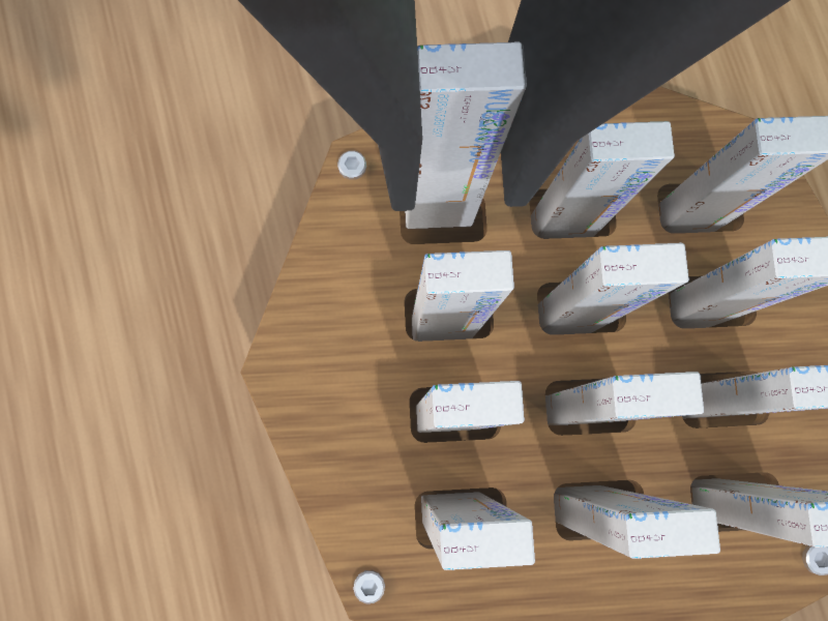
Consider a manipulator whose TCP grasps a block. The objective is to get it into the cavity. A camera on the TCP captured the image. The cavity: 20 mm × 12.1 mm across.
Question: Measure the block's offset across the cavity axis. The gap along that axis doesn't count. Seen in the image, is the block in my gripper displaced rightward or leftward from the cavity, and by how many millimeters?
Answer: Leftward, 1 mm

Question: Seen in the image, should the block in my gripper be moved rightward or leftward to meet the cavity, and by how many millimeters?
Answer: Rightward, 1 mm
